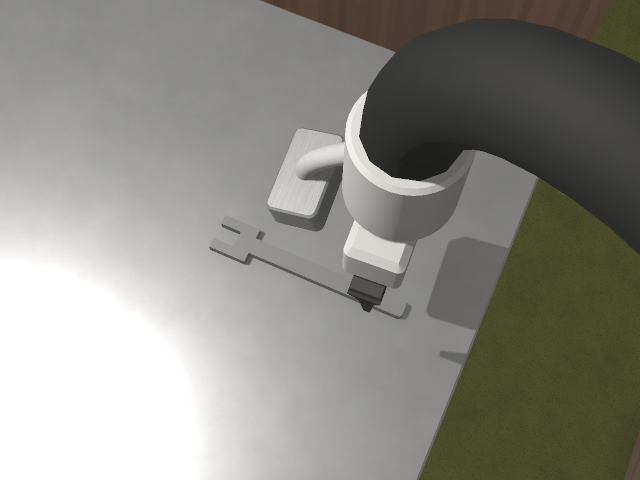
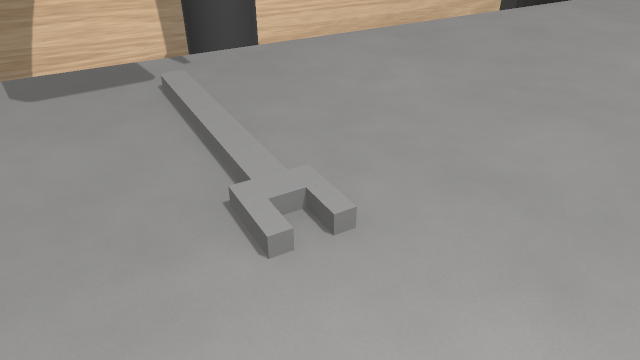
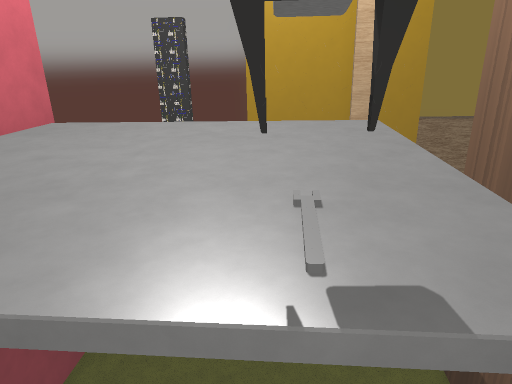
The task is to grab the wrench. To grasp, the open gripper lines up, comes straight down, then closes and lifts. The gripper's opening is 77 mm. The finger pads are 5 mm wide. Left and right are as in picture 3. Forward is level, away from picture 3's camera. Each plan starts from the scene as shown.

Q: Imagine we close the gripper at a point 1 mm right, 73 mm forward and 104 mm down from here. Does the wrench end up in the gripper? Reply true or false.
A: true

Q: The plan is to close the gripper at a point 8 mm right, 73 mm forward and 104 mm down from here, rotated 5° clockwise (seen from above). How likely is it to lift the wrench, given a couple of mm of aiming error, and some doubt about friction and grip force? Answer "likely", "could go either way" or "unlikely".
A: likely

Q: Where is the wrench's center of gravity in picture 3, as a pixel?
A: (309, 219)

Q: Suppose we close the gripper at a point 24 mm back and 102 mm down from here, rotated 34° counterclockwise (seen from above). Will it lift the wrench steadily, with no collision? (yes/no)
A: no

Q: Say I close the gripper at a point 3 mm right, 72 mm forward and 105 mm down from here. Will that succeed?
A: Yes.
